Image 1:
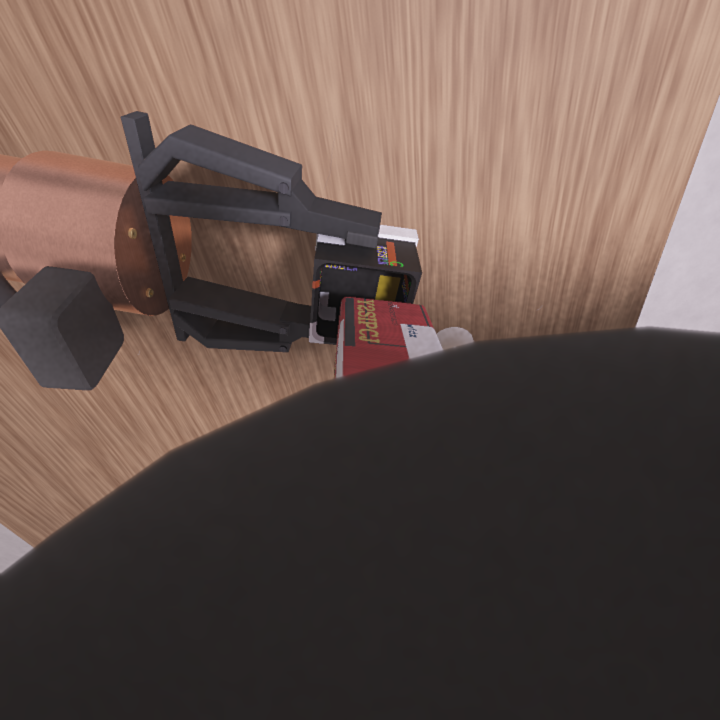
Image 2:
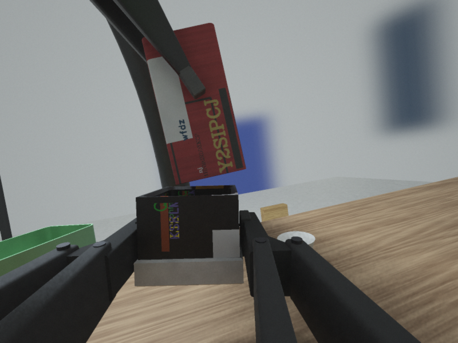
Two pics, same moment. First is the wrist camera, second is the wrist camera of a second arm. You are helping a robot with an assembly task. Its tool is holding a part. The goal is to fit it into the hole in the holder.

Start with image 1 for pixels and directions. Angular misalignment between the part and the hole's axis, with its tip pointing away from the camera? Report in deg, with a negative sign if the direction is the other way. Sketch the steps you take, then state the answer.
Tip at (378, 338)
20 mm back along its center line: (381, 358)
If it were straight, that would be at (379, 365)
The difference has a component of 5.9 px nearer to the camera
At about 1.52 px/mm, that's 5.9 / 1.52 = 3.9 mm
Its rear end leans asin(3.9 / 20) = 11° that way, so its tip points further from the camera
=> 11
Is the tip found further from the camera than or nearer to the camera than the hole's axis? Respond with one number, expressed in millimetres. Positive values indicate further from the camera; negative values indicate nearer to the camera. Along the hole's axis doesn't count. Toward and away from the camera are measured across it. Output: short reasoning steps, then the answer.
Image 1: tip at (378, 338), hole at (361, 310)
Image 2: tip at (213, 175), hole at (195, 189)
Let g be the gap along the axis, d the offset away from image 1's camera, and s the offset to the right in image 1
s ≈ 8.3 mm
In image 1 it looks 14.5 mm out along the axis: 0.59 g + 0.81 d - 0.03 s = 14.5
In image 2 it looks 9.2 mm out along the axis: 0.99 g + 0.11 s = 9.2
Solving: g = 8.4 mm, d = 12.1 mm
=> 12.1
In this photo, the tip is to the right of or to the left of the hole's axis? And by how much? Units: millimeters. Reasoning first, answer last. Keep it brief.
Tip at (378, 338), hole at (361, 310)
Gap along the axis ≈ 8.3 mm
Pushed straight in, it lands at (377, 328)
Its miss has a component of 15.9 px to the right
Scale that way ≈ 1.91 px/mm
Offset = 15.9 / 1.91 = 8.3 mm
=> Right, 8.3 mm
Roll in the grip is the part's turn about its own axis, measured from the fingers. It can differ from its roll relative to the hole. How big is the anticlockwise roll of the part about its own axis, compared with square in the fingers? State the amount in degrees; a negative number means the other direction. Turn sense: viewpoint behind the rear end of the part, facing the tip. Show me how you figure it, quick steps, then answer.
Across its tip, its midline runs from (337, 334) to (417, 342)
Square in the fingers, that would run from (337, 338) to (418, 337)
So it's rolled about 7° clockwise
=> -7
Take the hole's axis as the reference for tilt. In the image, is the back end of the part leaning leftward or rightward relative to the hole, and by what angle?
Rightward, 2°
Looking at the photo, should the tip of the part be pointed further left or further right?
It should be pointed further right.
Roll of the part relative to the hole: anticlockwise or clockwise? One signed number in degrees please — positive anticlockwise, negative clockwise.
1
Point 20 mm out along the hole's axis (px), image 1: (361, 335)
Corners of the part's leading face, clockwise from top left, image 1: (341, 295), (426, 305), (410, 375), (334, 368)
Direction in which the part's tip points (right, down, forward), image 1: [-0.03, -0.53, 0.85]
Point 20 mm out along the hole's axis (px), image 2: (194, 157)
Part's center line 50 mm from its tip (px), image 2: (196, 102)
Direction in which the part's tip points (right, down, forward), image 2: [0.22, 0.97, 0.03]
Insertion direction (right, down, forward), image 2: [0.03, 1.00, 0.03]
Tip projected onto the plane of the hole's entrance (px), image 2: (213, 187)
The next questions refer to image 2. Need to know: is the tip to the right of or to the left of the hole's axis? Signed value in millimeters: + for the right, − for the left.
11.6
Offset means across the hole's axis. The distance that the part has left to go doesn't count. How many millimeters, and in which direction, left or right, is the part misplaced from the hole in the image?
11.6 mm, right
